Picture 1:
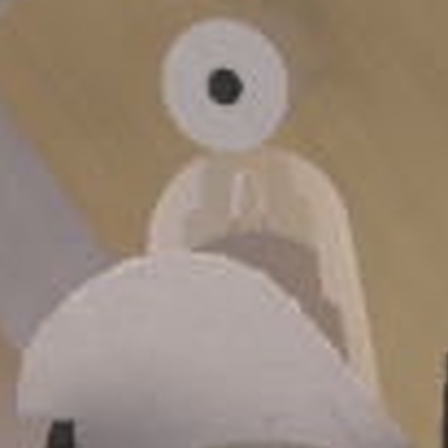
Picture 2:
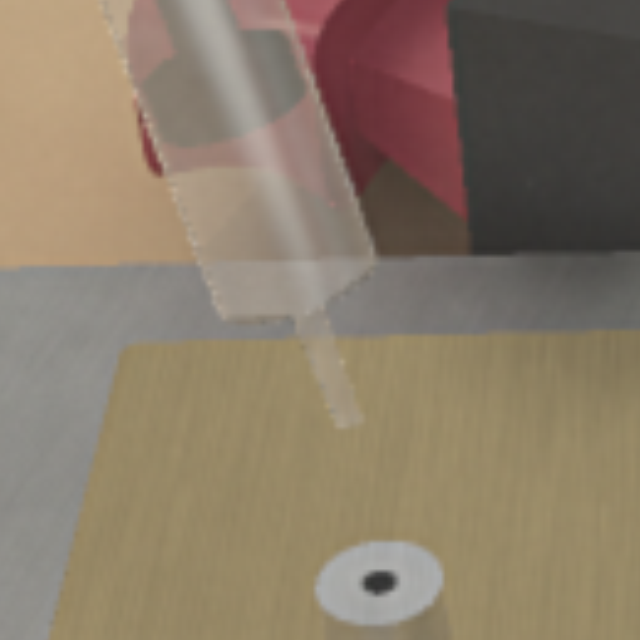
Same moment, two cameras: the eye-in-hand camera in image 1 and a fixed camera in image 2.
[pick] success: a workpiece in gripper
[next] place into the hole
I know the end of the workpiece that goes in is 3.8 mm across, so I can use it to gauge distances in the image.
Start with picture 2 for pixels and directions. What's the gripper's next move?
Swing the workpiece's rear end 11 degrees right and 14 degrees to the near side, pivoting on its leading end. Move the workpiece 0.9 mm right and 9.5 mm to the near side. Then slide it straight in.
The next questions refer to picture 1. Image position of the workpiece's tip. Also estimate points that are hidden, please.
[247, 183]
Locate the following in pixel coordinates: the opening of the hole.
[224, 86]
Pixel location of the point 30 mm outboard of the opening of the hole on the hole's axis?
[124, 159]
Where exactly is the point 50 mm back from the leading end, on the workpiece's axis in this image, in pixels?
[254, 382]
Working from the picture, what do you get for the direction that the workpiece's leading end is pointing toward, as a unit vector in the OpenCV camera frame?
[0.00, -0.45, 0.89]
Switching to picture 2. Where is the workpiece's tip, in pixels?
[349, 422]
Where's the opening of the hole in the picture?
[379, 582]
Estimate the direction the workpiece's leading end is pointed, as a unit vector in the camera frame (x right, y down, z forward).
[0.27, 0.87, 0.41]
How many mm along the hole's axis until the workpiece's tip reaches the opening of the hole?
16.0 mm
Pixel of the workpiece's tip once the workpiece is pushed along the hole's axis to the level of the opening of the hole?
[364, 530]
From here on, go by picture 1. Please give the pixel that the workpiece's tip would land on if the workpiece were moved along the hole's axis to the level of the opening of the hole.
[292, 143]
